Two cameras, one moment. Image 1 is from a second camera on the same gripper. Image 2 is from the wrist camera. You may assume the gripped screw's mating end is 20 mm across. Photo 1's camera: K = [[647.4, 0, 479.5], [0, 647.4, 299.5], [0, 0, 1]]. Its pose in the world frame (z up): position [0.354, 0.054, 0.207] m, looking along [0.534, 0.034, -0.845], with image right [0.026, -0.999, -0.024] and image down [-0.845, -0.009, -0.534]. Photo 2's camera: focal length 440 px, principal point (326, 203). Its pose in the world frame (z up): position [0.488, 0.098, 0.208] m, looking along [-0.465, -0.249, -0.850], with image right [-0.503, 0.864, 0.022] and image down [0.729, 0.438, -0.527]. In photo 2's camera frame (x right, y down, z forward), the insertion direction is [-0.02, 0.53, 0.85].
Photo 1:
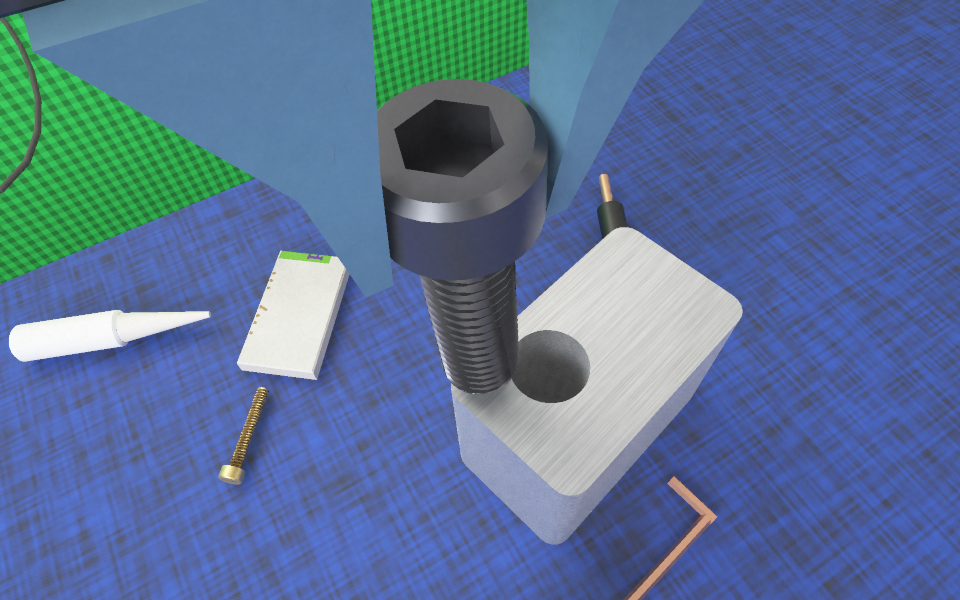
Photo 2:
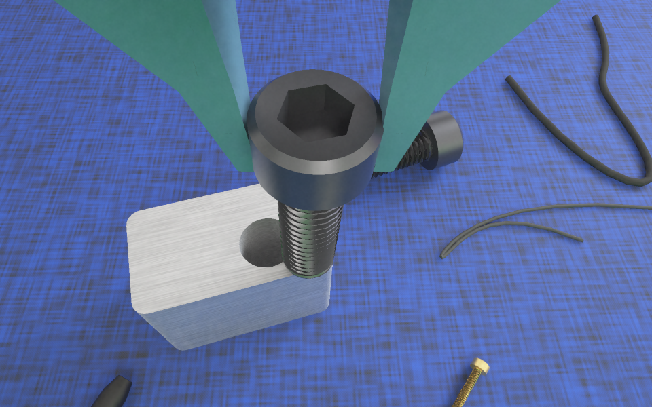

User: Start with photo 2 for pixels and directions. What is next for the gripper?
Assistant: Shift the gripped screw 14.9 mm to the left and 10.2 mm further from the camera. Then push it straight in.

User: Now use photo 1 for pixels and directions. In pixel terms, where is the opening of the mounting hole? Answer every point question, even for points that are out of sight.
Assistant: (549, 365)

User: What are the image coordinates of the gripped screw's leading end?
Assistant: (480, 361)

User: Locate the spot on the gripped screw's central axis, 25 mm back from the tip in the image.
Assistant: (473, 310)

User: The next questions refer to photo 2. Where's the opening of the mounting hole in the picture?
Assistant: (266, 242)

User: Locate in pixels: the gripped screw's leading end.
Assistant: (307, 254)

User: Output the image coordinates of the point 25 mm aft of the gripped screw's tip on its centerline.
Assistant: (309, 223)

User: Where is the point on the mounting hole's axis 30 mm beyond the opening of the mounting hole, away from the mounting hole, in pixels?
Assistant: (258, 201)

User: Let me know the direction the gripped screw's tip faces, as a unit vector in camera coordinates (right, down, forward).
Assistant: [-0.06, 0.51, 0.86]

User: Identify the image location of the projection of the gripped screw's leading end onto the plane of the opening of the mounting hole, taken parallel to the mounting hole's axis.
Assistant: (308, 260)

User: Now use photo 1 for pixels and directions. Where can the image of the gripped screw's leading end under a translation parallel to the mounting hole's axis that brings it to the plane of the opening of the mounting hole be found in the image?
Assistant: (480, 369)
